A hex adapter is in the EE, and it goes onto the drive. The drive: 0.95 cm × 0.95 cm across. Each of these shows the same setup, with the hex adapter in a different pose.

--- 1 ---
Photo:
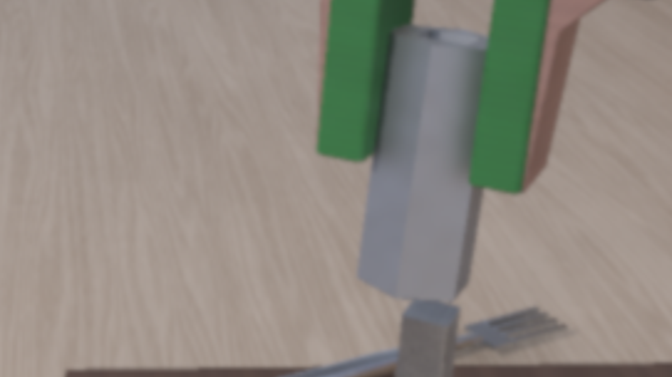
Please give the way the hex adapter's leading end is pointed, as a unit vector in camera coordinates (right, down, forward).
[-0.11, 0.95, 0.30]

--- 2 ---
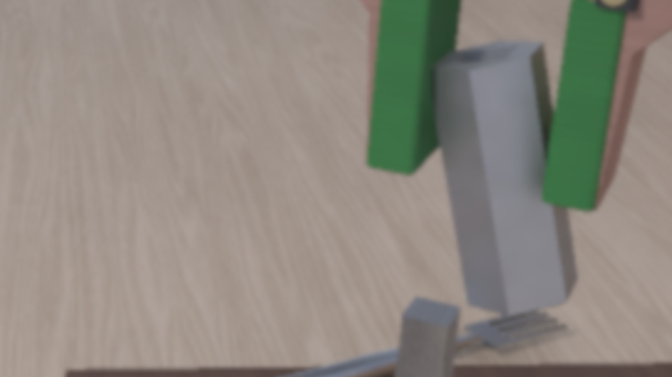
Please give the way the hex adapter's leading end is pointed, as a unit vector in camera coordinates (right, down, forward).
[0.20, 0.94, 0.28]
